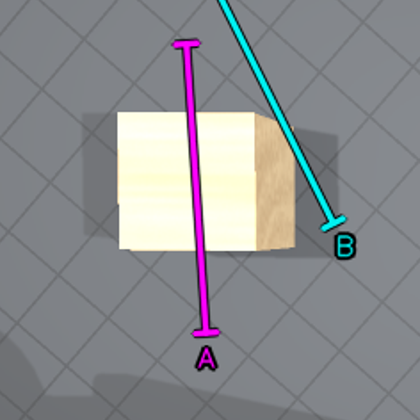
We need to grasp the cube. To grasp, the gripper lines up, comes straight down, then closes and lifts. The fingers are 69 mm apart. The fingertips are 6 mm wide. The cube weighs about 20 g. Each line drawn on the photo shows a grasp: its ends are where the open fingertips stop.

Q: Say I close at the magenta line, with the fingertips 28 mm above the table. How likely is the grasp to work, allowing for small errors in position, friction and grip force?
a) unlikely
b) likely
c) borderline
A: b
